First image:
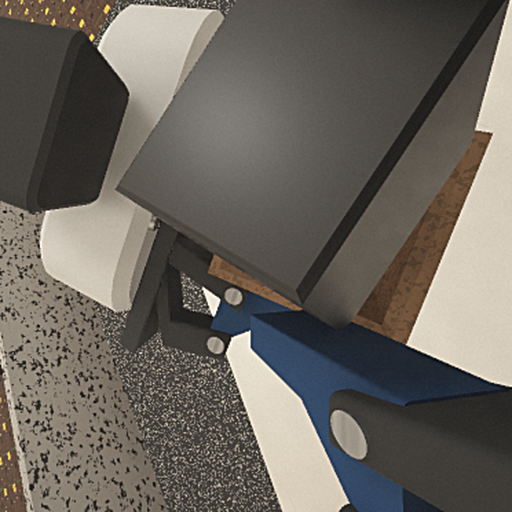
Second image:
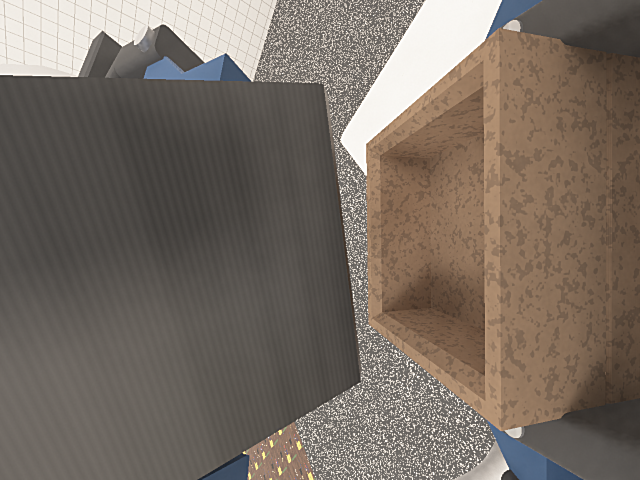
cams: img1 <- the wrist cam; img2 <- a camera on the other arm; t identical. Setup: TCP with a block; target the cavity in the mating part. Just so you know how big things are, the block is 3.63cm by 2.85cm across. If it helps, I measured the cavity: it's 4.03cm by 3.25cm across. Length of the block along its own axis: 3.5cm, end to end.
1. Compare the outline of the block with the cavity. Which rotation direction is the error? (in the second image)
Clockwise
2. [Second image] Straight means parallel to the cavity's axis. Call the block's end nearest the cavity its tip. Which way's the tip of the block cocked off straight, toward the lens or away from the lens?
Away
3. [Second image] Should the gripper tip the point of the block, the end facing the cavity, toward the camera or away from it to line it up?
Toward the camera
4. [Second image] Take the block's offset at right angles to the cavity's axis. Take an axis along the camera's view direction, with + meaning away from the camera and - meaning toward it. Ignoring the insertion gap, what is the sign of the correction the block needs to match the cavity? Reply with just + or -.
+
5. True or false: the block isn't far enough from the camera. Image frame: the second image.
True
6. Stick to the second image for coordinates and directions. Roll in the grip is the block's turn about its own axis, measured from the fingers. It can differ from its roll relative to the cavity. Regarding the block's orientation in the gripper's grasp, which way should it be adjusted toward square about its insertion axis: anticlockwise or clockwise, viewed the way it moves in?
Anticlockwise
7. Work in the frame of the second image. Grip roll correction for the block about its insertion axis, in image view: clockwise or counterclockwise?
counterclockwise
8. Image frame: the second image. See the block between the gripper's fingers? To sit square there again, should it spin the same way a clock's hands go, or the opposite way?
It should spin the opposite way to a clock's hands, by 25°.
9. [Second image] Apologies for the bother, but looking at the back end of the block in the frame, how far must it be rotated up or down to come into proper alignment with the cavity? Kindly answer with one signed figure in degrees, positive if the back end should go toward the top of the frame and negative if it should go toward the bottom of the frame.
+12°
